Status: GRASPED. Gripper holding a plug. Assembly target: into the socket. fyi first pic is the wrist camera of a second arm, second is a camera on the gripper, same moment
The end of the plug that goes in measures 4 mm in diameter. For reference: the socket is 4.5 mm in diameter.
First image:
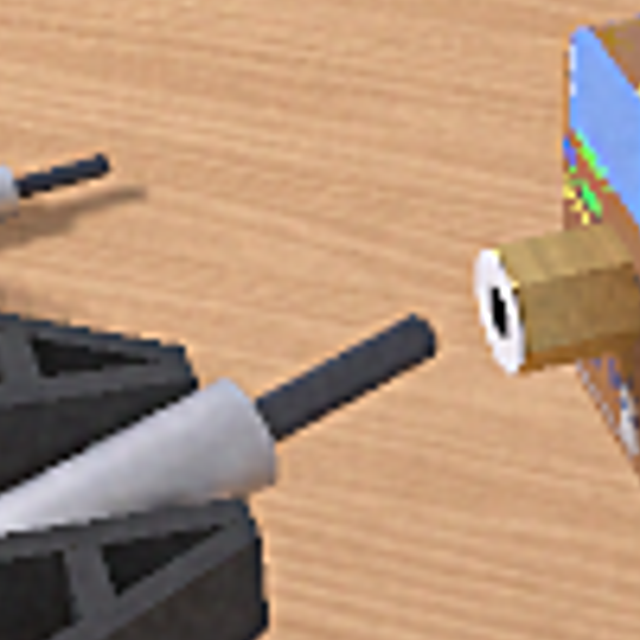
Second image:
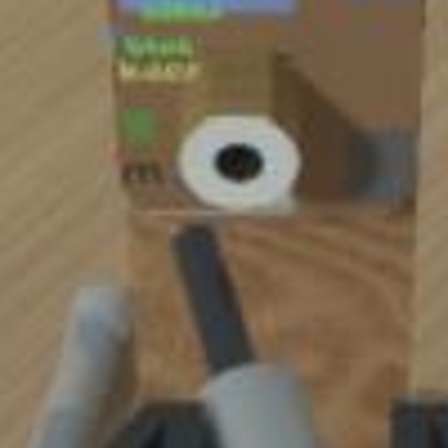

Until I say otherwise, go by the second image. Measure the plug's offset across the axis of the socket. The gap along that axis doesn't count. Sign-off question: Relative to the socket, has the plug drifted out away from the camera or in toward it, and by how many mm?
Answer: Out away from the camera, 4.3 mm

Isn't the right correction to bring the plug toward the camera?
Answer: Yes

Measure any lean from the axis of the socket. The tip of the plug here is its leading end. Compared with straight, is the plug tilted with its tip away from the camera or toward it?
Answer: It's tilted with its tip toward the camera.

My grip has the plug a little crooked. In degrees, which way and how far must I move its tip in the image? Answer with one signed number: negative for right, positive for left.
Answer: -16°

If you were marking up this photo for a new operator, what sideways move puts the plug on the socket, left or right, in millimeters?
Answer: Right, 3.6 mm

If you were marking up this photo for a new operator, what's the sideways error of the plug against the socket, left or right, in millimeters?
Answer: Left, 3.6 mm
